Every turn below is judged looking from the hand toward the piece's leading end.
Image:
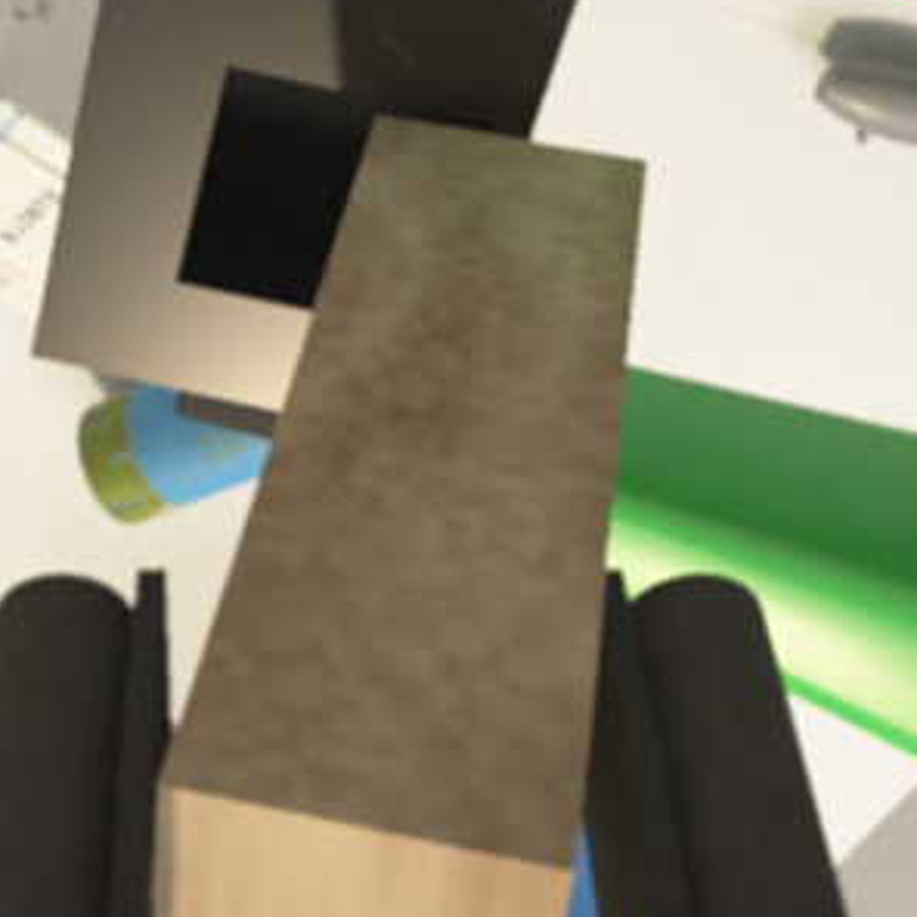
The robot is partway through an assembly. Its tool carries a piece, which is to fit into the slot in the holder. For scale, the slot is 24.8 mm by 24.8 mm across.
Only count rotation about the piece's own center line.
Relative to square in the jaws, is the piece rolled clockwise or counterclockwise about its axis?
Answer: clockwise
